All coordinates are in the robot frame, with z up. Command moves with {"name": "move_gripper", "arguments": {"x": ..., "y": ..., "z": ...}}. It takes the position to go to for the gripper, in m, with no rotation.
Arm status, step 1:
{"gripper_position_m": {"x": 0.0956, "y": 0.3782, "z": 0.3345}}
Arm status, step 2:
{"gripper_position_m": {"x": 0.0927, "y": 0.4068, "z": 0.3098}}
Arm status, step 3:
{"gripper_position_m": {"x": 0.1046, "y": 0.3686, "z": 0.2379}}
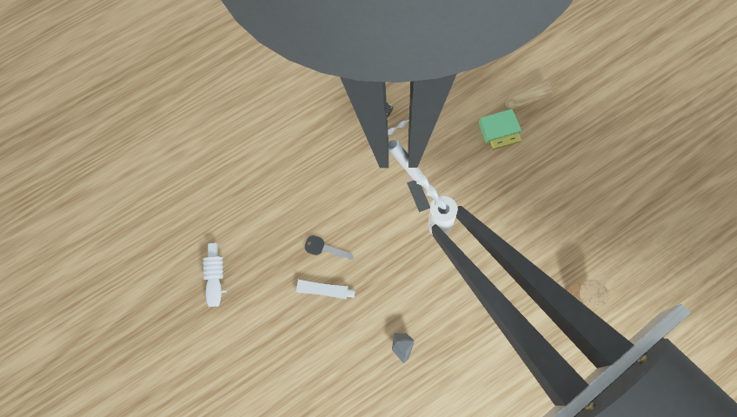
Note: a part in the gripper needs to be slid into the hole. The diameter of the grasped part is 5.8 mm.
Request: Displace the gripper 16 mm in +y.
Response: {"name": "move_gripper", "arguments": {"x": 0.1046, "y": 0.3846, "z": 0.2379}}
